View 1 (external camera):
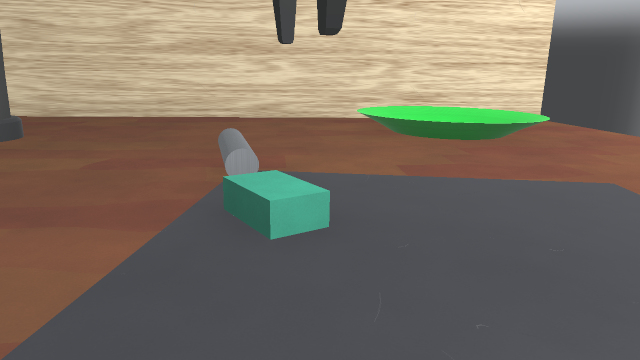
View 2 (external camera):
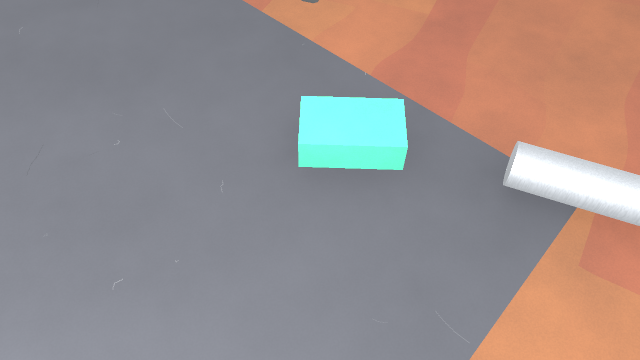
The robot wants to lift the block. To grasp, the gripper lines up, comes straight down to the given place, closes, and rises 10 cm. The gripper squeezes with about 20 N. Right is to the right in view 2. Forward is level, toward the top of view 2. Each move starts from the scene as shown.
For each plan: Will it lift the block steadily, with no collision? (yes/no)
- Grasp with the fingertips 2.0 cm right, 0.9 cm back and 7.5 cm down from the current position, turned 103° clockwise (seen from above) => no
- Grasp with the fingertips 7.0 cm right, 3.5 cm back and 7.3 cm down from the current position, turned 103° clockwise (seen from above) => no
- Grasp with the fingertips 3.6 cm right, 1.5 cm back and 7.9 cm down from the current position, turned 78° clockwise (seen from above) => yes
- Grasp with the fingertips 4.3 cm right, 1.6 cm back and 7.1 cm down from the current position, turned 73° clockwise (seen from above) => yes
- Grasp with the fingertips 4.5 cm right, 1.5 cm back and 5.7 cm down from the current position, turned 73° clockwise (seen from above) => no
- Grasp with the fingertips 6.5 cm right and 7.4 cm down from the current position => no
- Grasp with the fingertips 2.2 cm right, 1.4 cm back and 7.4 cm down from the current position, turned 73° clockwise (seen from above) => yes
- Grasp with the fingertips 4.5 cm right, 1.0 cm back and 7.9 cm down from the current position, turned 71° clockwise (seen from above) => yes
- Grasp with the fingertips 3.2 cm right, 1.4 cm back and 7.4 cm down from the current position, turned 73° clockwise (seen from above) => yes
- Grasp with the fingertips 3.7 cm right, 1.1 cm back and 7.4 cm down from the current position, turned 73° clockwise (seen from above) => yes
